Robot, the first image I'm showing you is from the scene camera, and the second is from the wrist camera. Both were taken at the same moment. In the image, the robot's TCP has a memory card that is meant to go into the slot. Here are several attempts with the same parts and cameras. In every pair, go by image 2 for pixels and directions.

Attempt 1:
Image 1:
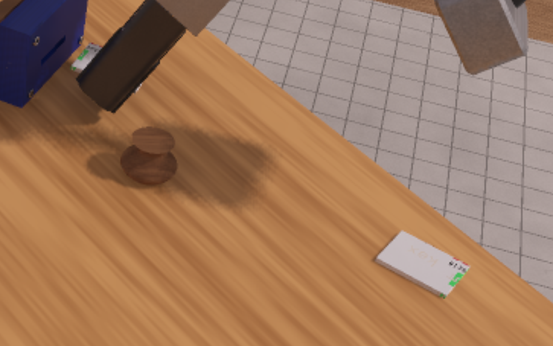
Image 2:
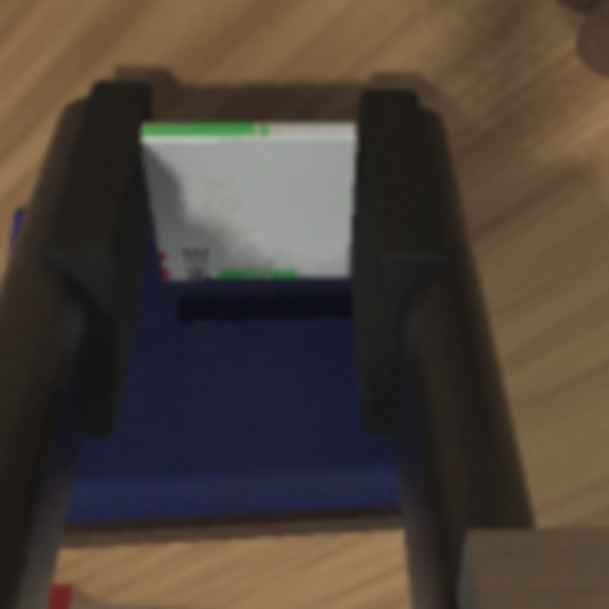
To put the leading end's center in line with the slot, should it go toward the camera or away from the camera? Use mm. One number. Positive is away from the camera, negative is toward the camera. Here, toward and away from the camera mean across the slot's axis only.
0.8
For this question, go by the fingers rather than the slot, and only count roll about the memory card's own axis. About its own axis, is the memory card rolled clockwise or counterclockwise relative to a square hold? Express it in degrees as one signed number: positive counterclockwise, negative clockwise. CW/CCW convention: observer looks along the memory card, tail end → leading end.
0
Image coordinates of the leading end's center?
[257, 271]

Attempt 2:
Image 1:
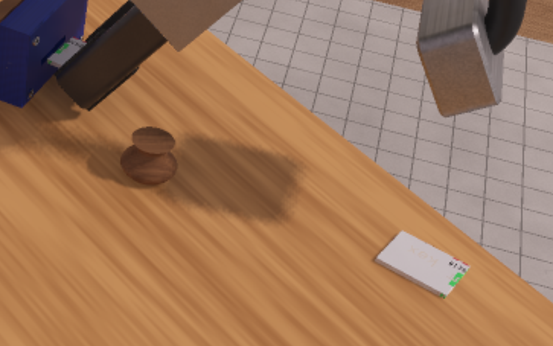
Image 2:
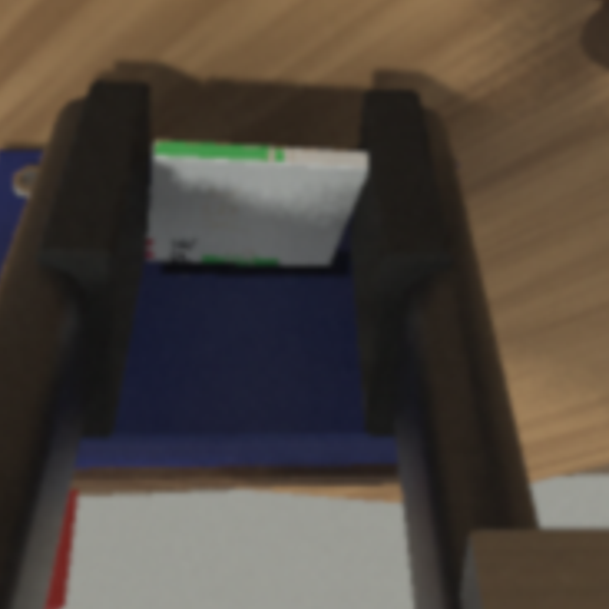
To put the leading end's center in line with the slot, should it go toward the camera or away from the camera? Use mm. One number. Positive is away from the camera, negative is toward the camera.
-0.2
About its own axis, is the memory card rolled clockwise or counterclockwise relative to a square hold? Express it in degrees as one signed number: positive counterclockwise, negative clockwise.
0
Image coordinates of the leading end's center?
[238, 255]
